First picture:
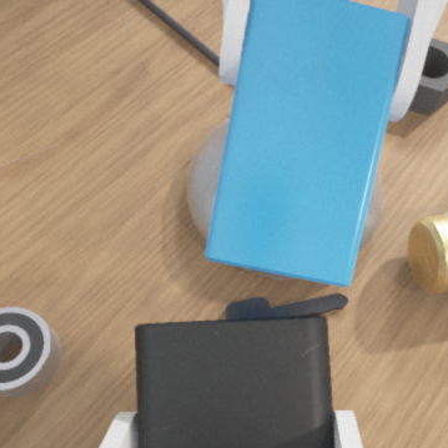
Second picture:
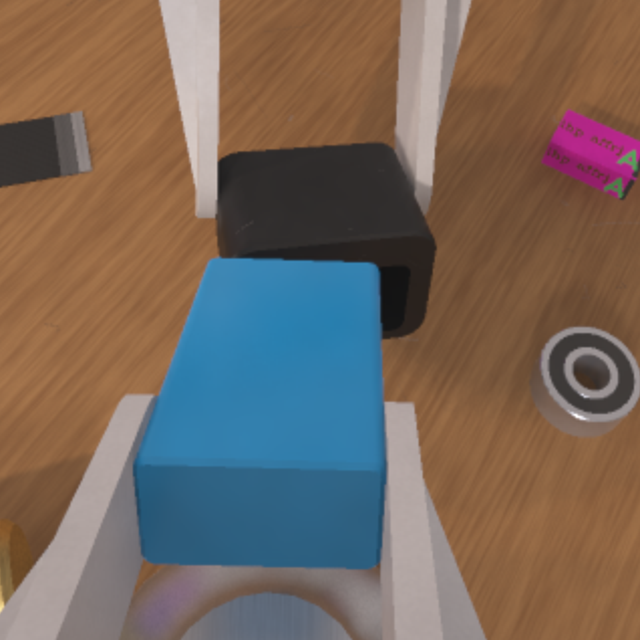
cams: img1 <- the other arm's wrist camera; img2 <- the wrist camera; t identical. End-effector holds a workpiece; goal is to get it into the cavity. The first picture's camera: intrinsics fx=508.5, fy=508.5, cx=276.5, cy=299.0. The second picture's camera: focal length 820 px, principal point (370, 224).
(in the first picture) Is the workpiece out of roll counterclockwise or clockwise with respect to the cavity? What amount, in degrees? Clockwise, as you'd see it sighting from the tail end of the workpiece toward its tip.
0.0°
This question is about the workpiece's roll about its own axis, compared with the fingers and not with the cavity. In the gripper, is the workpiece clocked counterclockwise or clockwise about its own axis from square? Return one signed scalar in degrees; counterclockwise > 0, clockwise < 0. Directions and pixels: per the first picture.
0.0
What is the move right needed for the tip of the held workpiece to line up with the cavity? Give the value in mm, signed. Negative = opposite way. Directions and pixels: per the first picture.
-11.9
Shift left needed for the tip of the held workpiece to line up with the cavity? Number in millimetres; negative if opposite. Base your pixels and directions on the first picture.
+11.9
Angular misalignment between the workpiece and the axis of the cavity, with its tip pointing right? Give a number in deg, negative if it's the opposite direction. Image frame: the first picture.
-13.9
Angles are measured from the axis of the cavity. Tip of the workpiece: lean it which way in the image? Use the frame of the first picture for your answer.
Right
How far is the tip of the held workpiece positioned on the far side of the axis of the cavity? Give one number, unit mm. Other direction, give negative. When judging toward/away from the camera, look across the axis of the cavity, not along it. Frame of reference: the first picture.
-14.8
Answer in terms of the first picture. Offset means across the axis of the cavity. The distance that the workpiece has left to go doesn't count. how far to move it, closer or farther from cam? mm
farther, 14.8 mm
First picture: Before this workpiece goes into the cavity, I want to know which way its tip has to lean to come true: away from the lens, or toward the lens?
Toward the lens
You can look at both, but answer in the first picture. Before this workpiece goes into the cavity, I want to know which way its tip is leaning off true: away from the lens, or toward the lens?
Away from the lens
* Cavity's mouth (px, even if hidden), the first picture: (233, 322)
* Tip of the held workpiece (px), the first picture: (275, 269)
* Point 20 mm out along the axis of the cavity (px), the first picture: (230, 251)
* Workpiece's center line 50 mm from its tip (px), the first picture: (317, 66)
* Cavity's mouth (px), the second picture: (331, 306)
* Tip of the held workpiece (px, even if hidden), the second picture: (293, 301)
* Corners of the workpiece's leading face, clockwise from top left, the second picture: (211, 259), (375, 264), (371, 341), (214, 336)
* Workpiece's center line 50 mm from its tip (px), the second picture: (268, 461)
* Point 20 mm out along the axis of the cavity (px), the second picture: (349, 369)
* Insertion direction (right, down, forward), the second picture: [-0.23, -0.62, 0.75]
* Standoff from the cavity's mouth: 12.2 mm
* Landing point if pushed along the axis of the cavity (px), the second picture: (284, 263)
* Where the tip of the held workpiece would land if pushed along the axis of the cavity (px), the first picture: (278, 317)
